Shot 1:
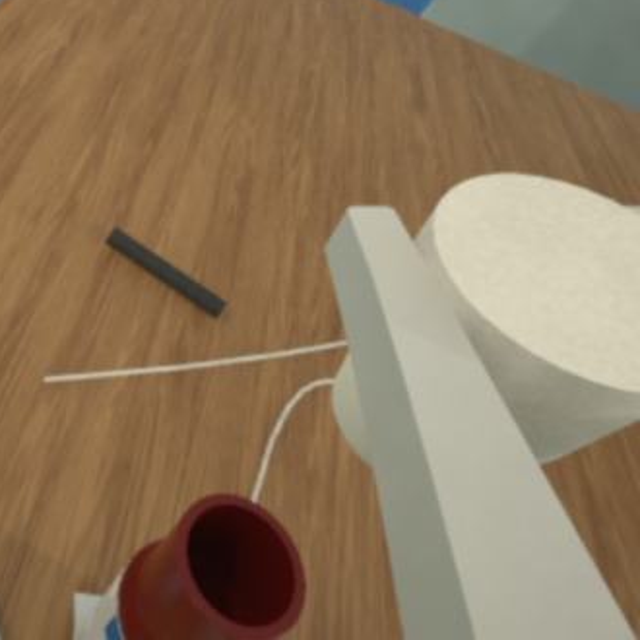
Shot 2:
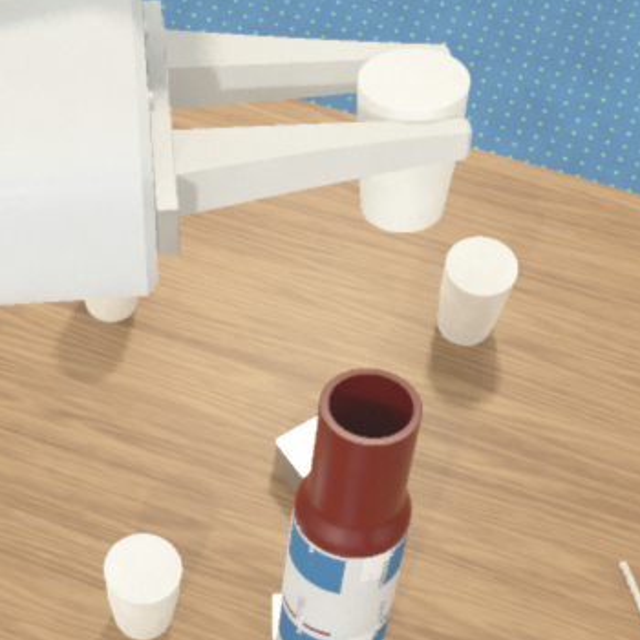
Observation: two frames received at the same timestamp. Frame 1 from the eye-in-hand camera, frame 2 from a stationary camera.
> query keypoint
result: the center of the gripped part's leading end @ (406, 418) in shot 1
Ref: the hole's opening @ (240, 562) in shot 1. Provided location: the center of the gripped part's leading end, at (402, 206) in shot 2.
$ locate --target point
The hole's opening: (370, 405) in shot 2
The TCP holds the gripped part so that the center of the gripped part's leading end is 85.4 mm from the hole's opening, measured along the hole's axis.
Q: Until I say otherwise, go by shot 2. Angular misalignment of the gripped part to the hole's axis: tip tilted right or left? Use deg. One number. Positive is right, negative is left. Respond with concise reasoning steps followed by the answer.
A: Tip at (402, 206)
30 mm back along its center line: (410, 118)
If it were straight, that would be at (416, 124)
The difference has a component of 7.5 px left
At about 3.73 px/mm, that's 7.5 / 3.73 = 2.0 mm
Its rear end leans asin(2.0 / 30) = 4° that way, so its tip points right
Answer: 4
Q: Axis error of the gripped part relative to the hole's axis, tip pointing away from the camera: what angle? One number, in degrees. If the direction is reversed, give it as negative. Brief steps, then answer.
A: If it were straight, the gripped part would be seen about 48° from end-on
It's seen about 52° from end-on
Its rear end leans 52 - 48 = 4° away from the camera, so its tip points towards the camera
Answer: -4
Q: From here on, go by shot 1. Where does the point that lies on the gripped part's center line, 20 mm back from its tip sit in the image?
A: (471, 361)
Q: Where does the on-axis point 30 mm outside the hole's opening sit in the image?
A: (284, 524)
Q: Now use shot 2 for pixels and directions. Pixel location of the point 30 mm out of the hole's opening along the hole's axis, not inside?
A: (382, 343)
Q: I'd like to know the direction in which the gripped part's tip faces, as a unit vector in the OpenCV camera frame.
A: [0.07, 0.66, 0.75]
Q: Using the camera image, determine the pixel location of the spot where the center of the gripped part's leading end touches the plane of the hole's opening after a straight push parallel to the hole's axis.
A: (367, 401)
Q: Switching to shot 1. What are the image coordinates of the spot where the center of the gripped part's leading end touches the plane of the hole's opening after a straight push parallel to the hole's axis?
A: (234, 565)
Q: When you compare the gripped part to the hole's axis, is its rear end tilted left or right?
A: Left
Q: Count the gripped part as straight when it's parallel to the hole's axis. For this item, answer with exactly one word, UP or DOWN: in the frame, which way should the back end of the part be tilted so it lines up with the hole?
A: UP
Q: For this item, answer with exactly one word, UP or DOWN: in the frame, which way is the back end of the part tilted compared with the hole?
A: DOWN
